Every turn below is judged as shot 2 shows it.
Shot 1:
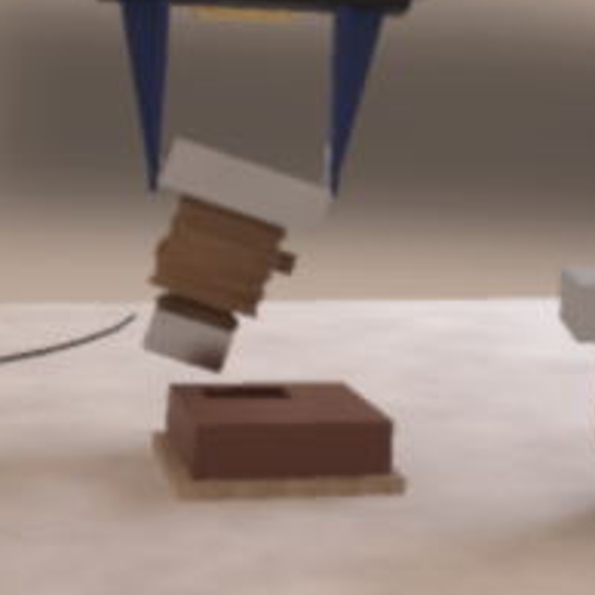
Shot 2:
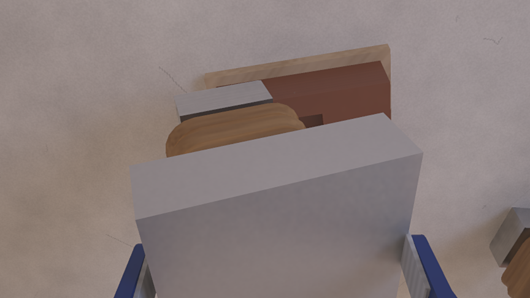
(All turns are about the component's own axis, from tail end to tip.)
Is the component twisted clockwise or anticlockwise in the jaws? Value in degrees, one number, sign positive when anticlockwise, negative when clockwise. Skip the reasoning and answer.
0
